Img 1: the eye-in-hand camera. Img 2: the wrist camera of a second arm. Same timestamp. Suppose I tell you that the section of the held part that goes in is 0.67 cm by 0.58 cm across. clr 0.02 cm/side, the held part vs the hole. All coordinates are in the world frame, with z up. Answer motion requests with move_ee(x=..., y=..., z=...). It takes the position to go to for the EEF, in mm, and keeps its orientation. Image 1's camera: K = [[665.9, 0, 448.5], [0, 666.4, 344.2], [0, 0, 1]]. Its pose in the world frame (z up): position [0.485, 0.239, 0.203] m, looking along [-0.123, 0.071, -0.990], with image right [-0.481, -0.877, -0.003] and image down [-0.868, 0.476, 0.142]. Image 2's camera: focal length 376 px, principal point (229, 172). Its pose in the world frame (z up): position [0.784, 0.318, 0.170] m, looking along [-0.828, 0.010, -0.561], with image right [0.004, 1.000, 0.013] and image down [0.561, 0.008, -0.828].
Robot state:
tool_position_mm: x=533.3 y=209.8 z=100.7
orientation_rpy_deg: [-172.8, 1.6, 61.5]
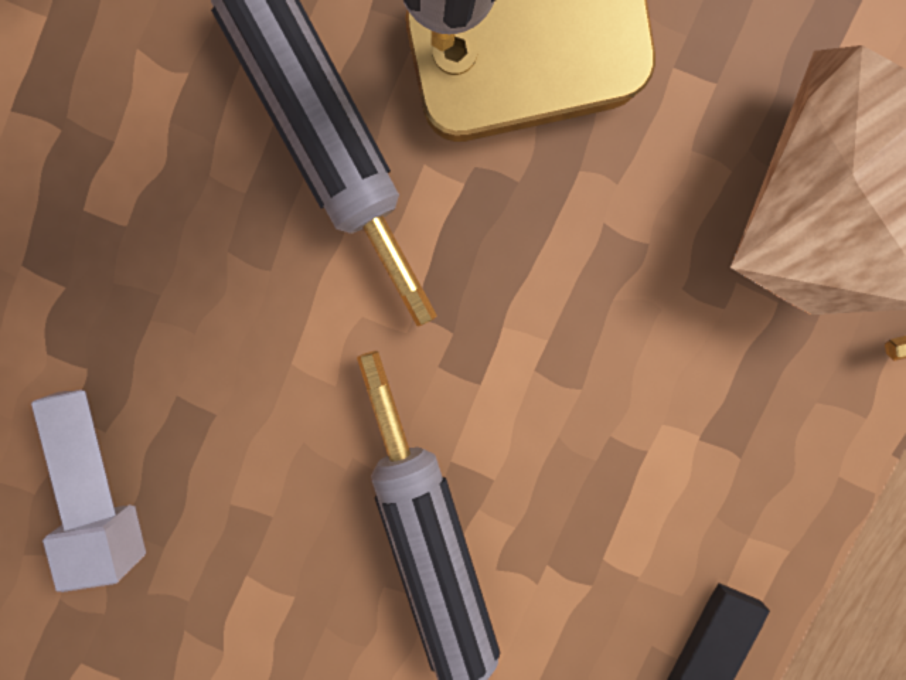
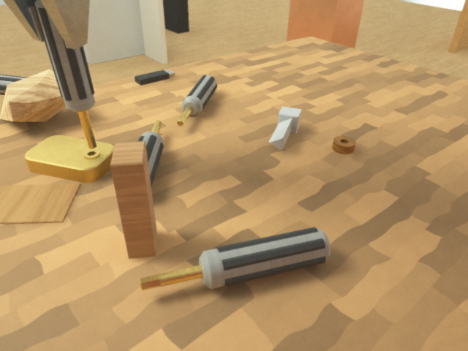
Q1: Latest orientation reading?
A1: [-172.8, 1.6, 61.5]

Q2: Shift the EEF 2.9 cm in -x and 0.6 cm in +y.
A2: move_ee(x=504.3, y=215.8, z=100.7)
